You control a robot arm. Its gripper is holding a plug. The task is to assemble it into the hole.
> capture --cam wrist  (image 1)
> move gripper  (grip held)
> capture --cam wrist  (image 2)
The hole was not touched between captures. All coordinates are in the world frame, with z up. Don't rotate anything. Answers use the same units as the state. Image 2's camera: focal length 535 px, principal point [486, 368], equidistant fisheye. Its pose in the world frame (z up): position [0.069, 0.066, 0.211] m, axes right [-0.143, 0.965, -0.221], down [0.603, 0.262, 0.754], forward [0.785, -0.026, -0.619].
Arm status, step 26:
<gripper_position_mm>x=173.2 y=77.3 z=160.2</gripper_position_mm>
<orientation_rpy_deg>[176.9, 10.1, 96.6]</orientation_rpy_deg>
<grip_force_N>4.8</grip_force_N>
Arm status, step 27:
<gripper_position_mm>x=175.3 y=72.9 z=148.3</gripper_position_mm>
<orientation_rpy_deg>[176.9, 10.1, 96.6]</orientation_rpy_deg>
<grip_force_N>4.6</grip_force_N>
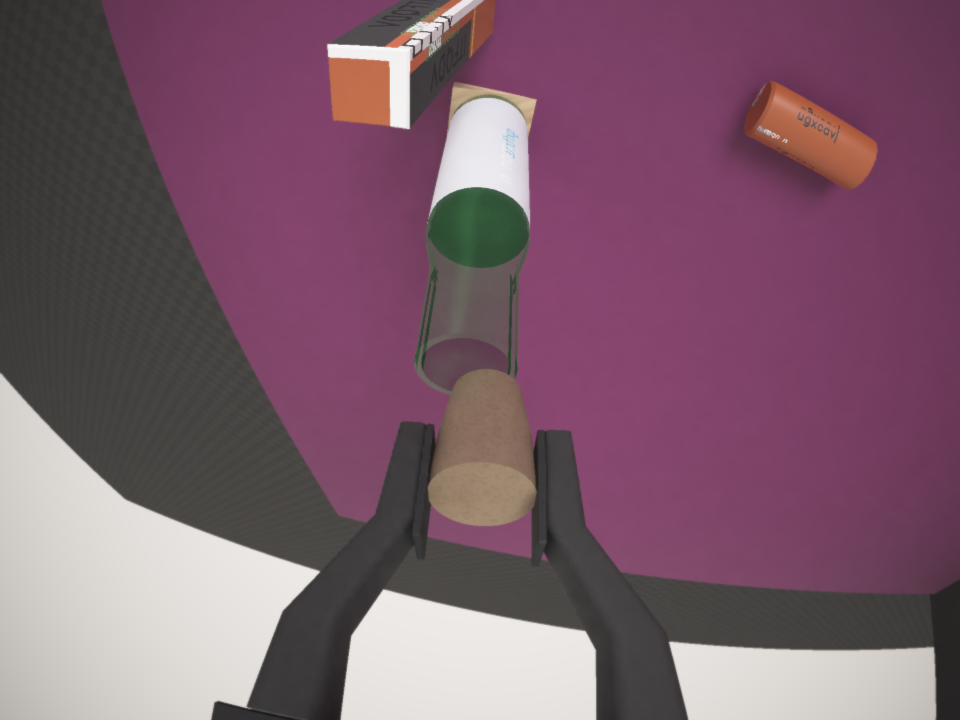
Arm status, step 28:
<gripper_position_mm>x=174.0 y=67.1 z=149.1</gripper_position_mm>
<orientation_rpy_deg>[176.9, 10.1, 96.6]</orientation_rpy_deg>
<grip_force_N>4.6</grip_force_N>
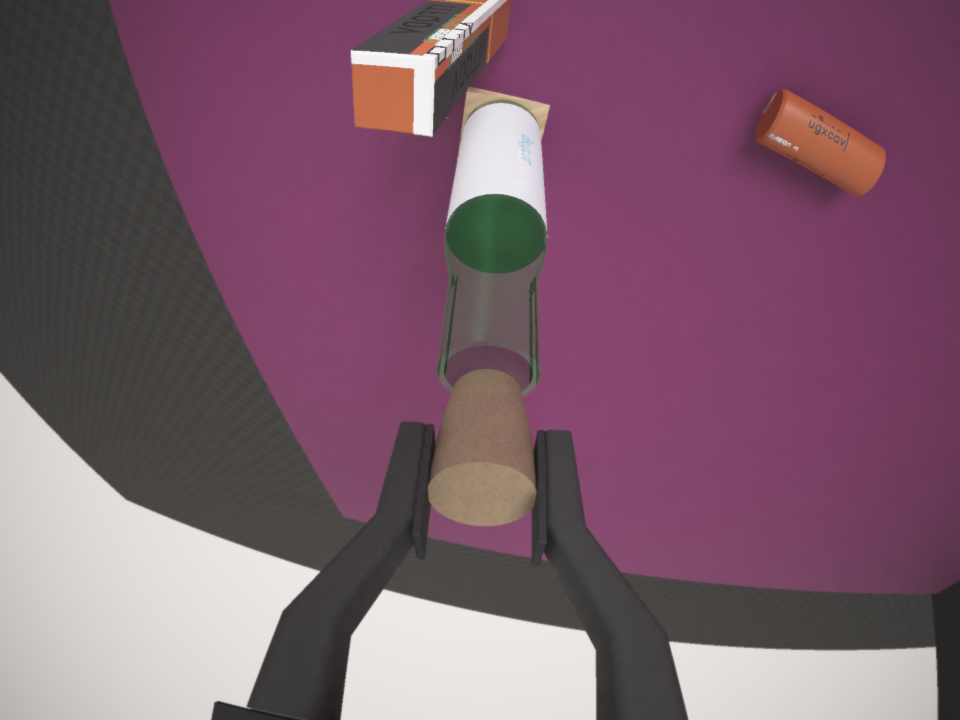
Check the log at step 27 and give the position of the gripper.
x=175.3 y=72.9 z=148.3

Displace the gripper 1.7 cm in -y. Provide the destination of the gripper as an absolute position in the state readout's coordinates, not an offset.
x=174.0 y=50.1 z=149.1

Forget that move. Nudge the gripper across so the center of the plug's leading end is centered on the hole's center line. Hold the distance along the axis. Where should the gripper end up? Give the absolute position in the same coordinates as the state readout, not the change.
x=170.9 y=66.8 z=149.2
